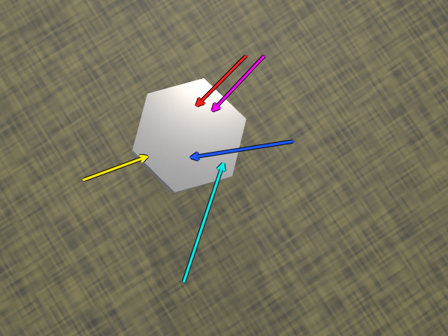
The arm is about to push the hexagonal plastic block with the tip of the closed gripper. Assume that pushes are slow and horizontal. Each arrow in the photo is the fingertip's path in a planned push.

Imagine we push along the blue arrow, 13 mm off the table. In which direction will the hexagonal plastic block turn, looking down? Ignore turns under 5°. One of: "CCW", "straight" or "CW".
CW
